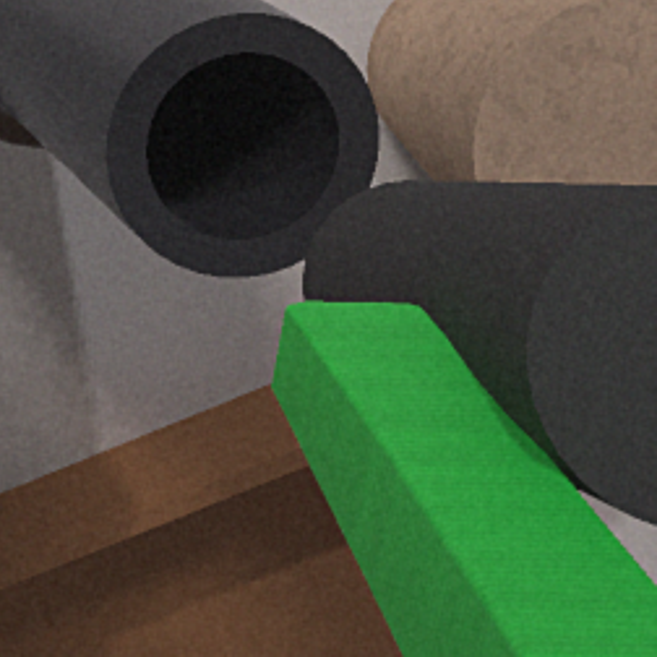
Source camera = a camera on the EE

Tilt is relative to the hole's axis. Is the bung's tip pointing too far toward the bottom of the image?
Yes
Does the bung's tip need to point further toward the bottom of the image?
No
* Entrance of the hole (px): [242, 146]
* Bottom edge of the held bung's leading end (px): [413, 396]
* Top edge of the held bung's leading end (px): [414, 180]
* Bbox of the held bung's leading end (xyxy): [303, 181, 525, 395]
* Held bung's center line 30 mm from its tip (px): [607, 335]
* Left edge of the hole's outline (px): [146, 146]
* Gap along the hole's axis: 31.8 mm
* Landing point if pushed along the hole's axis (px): [225, 146]
